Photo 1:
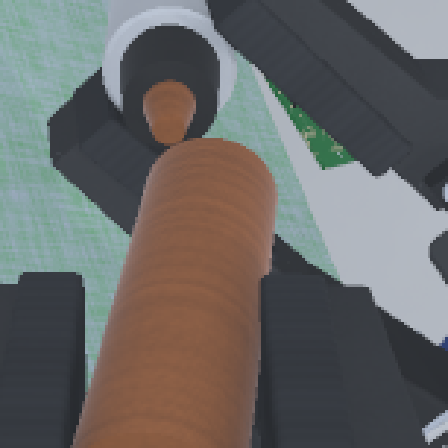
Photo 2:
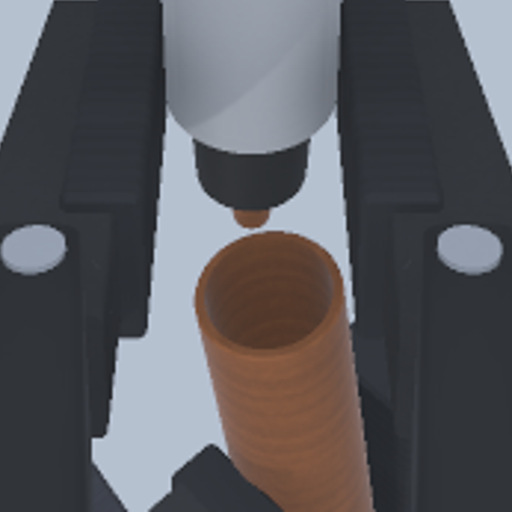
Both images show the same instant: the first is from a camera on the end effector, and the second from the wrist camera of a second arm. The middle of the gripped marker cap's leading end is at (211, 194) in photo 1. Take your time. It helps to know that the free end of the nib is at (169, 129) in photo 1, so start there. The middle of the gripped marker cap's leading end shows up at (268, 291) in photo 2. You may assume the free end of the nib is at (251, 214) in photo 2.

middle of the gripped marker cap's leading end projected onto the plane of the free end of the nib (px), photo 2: (268, 284)
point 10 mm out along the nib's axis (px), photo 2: (251, 277)
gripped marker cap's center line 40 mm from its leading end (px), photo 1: (168, 414)
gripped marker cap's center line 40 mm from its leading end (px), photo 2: (306, 501)
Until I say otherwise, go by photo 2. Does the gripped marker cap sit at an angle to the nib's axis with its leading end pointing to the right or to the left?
left
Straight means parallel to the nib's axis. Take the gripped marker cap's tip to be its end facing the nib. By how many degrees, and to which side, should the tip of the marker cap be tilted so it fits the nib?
7° to the right
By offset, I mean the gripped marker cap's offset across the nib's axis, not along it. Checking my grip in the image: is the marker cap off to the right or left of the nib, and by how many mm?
Right, 1.8 mm
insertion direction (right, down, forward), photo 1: [0.02, -0.39, 0.92]
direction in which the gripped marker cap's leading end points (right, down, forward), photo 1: [0.14, -0.43, 0.89]
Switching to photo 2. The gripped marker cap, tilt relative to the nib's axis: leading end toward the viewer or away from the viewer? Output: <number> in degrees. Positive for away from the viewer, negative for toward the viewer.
-3
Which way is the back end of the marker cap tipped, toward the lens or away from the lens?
Away from the lens
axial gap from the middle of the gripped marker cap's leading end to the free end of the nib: 1.1 mm
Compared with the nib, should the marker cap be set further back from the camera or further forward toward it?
Further back
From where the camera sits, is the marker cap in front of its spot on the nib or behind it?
in front
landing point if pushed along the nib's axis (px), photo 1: (211, 190)
